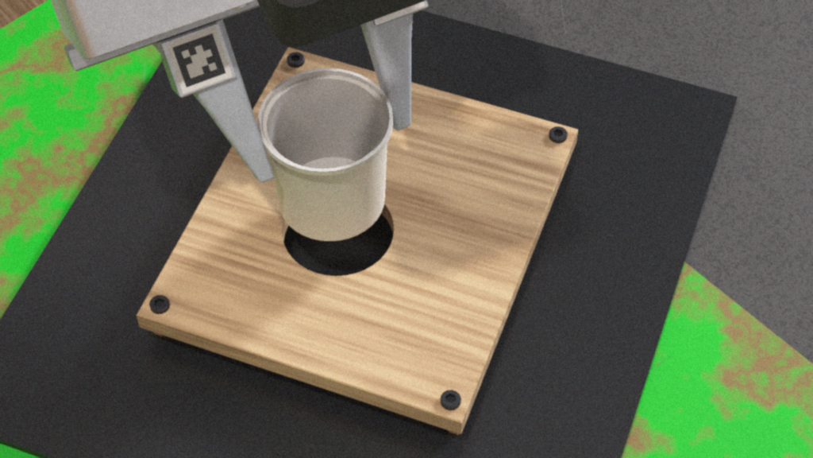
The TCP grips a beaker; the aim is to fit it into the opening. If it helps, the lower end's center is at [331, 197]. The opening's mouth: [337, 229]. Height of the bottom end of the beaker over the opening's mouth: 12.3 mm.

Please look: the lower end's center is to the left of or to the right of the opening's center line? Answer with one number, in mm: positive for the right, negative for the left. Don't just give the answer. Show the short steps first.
Lower end at [331, 197], opening at [337, 229]
Gap along the axis ≈ 12.3 mm
Pushed straight in, it lands at [333, 220]
Its miss has a component of 4.1 px to the left
Scale that way ≈ 3.09 px/mm
Offset = 4.1 / 3.09 = 1.3 mm
Answer: -1.3
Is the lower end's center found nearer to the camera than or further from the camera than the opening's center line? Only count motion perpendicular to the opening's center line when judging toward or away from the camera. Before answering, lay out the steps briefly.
Lower end at [331, 197], opening at [337, 229]
Gap along the axis ≈ 12.3 mm
Pushed straight in, it lands at [333, 220]
Its miss has a component of 9.0 px further from the camera
Scale that way ≈ 2.52 px/mm
Offset = 9.0 / 2.52 = 3.6 mm
Answer: Further
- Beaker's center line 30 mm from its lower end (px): [326, 137]
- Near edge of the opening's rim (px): [341, 275]
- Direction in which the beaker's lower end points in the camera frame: [0.01, 0.60, 0.80]
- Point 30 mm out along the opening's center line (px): [334, 172]
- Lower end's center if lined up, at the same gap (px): [336, 206]
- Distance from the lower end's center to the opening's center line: 3.8 mm
